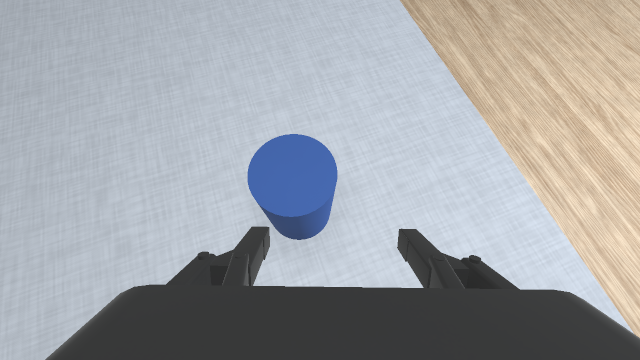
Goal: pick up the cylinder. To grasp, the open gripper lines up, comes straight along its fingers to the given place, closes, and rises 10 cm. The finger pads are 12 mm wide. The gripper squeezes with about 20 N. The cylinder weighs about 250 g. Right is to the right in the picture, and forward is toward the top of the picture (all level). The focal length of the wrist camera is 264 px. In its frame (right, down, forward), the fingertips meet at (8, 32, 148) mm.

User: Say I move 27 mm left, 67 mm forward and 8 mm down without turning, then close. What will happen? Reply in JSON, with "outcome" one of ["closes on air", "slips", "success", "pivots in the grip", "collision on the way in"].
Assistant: {"outcome": "closes on air"}

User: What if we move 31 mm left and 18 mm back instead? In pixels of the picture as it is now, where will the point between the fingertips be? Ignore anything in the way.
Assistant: (277, 271)

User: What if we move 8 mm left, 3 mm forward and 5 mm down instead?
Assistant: (320, 233)
